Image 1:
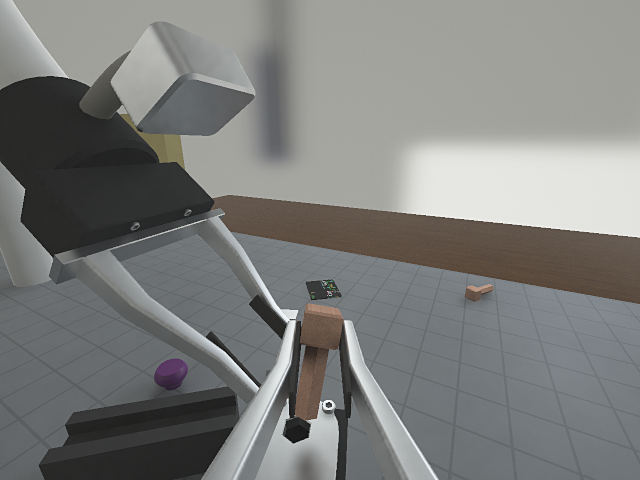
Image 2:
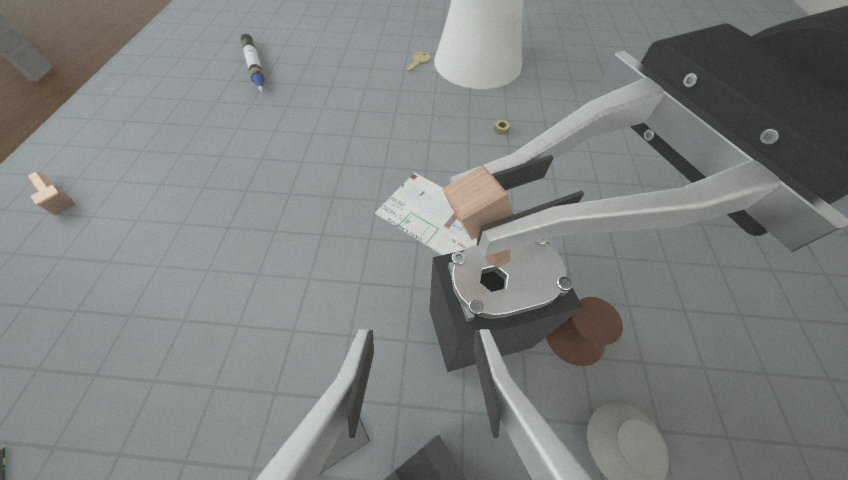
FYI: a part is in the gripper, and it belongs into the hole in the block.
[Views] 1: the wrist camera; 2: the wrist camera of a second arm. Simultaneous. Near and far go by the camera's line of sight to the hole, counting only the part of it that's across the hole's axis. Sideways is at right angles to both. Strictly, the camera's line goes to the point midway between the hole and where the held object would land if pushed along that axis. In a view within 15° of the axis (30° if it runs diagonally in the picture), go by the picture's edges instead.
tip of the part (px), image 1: [305, 412]
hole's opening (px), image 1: [296, 428]
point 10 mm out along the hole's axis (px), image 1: [295, 410]
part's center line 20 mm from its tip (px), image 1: [314, 364]
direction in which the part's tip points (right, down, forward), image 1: [-0.17, 0.98, -0.02]
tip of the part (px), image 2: [498, 256]
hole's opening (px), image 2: [493, 278]
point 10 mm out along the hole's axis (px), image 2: [498, 267]
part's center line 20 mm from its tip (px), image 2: [488, 229]
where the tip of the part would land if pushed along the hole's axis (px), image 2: [493, 268]
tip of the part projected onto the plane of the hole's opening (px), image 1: [306, 433]
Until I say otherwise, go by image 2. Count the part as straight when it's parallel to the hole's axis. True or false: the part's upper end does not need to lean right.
false
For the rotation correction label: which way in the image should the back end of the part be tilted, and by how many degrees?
Right, 20°
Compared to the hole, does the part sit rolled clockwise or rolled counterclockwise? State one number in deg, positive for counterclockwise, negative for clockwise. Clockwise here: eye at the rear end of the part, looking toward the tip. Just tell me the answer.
+7
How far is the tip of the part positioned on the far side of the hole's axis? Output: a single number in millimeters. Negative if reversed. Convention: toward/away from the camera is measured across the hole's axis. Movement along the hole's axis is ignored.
+4.3
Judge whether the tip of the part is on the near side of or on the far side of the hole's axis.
far side
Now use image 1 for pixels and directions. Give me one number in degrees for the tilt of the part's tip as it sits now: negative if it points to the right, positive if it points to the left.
+12°
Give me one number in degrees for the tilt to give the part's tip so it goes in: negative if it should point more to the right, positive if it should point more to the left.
-12°
